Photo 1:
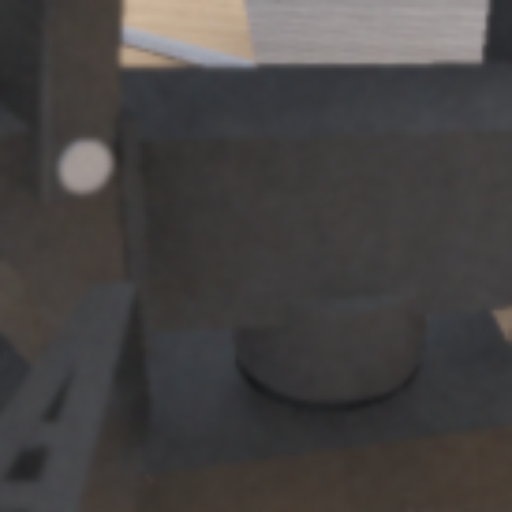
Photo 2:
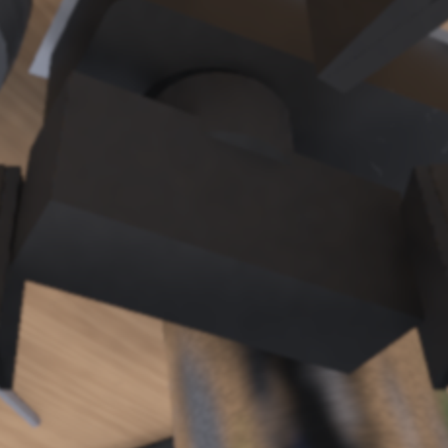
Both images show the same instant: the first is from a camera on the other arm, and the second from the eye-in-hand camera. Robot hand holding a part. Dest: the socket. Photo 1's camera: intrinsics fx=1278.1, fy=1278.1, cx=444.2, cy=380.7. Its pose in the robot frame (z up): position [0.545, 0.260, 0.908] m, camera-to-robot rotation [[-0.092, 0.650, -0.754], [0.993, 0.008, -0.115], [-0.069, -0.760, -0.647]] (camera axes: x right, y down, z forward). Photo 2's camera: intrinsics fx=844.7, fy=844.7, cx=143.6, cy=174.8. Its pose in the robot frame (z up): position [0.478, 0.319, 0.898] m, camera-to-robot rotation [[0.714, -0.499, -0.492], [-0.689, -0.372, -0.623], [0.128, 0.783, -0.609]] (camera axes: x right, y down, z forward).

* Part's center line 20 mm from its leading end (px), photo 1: x=337, y=206
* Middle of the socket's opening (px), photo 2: x=204, y=121
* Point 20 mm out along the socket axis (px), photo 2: x=210, y=214
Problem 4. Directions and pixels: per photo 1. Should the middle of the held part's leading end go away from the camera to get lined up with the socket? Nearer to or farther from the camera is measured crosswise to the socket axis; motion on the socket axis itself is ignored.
Yes
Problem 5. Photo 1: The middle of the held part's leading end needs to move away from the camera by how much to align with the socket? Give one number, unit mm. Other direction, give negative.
+3.0
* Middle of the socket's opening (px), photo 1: x=328, y=352
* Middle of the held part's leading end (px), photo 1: x=328, y=347
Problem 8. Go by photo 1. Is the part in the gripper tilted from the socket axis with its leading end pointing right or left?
Left
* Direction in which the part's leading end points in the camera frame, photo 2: [0.05, -0.75, 0.66]
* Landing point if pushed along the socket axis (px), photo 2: x=216, y=111
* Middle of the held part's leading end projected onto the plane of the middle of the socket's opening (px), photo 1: x=327, y=366
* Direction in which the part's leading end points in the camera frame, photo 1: [-0.11, 0.80, 0.59]
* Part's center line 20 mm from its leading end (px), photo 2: x=217, y=220
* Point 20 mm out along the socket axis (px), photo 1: x=330, y=218
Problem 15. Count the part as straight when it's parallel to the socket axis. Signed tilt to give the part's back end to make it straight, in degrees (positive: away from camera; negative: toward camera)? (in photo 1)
-2°
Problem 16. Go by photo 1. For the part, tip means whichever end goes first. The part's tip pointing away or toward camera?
toward
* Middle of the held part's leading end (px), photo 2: x=217, y=124
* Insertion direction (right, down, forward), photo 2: [0.00, -0.75, 0.66]
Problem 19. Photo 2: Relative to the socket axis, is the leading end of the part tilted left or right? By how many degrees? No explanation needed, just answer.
3° right
